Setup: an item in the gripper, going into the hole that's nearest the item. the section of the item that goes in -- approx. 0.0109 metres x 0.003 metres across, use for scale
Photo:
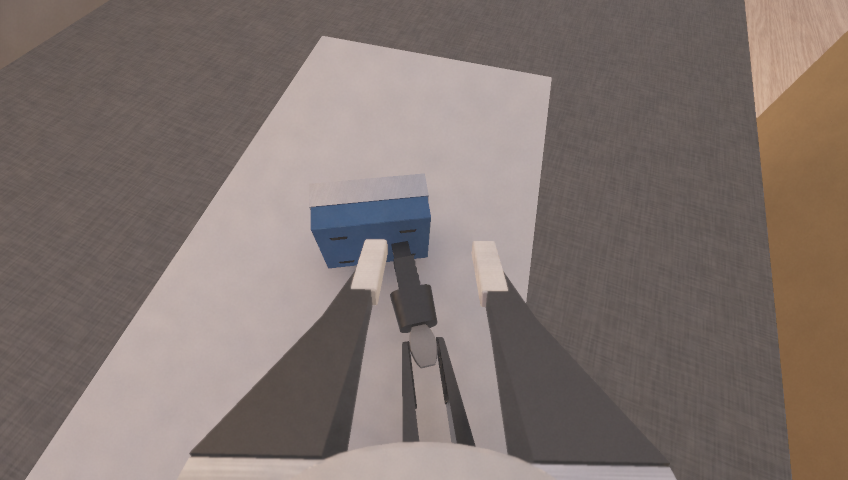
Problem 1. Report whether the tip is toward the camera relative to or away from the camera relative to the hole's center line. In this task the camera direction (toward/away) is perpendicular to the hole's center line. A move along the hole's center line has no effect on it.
Away

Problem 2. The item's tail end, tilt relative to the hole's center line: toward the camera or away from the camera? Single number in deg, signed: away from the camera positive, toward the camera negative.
-3

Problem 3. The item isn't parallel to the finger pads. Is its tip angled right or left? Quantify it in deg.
Left, 5 deg

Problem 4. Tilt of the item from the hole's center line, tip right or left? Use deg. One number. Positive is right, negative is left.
-5

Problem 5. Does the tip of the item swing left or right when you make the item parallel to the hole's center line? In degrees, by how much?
Right, 5 deg

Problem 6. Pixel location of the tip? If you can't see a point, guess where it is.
[399, 243]

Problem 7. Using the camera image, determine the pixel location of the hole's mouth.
[407, 231]

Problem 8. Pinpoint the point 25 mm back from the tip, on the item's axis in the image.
[407, 277]

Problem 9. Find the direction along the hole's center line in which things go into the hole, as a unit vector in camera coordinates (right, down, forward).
[-0.14, -0.86, 0.49]

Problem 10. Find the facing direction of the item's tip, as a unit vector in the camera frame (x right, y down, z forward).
[-0.23, -0.81, 0.54]

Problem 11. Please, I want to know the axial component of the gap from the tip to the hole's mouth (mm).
5.5 mm

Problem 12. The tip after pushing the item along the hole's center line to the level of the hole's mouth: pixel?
[398, 236]
